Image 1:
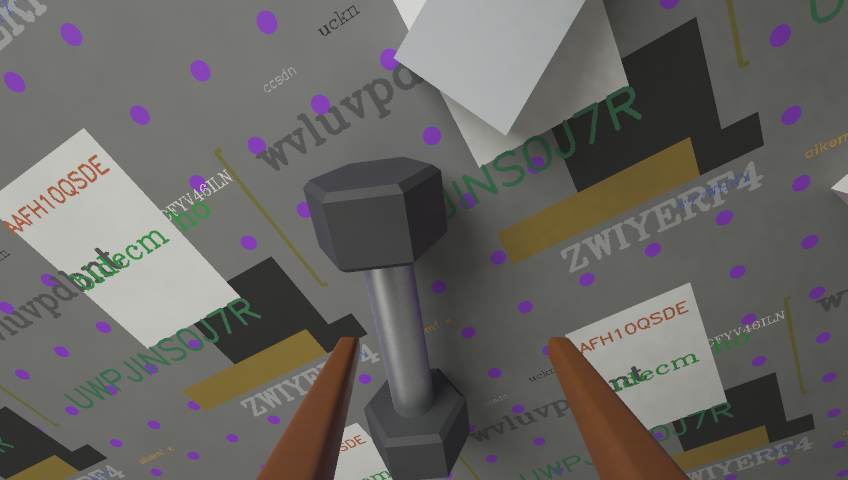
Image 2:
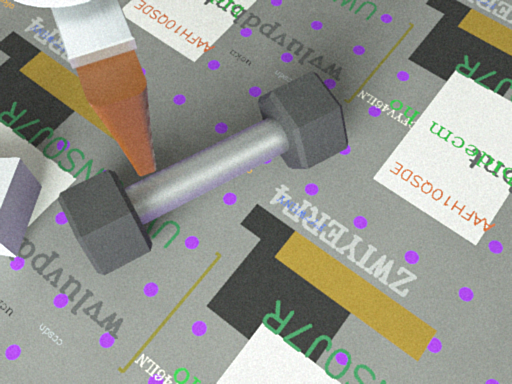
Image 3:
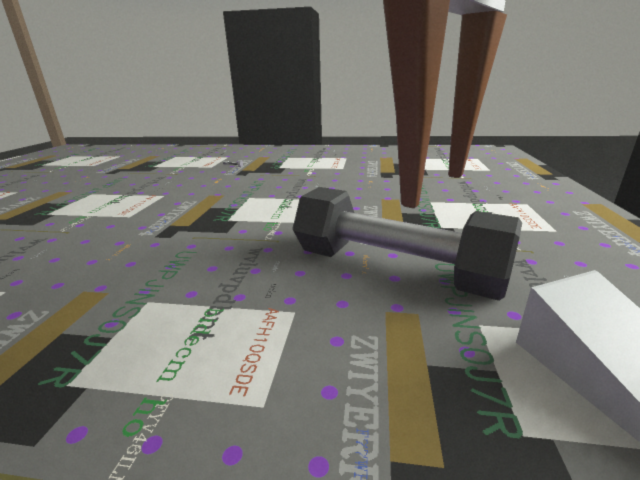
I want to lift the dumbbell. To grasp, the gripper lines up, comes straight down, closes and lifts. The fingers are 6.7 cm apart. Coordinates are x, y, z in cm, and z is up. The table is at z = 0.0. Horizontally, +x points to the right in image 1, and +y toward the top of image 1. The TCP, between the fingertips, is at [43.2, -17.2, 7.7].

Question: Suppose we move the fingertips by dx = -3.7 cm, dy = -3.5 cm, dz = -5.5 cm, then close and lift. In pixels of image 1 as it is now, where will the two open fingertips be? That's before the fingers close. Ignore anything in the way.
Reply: [311, 326] and [437, 327]

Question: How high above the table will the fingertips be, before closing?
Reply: 2.2 cm

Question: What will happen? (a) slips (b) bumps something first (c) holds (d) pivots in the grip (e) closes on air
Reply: c
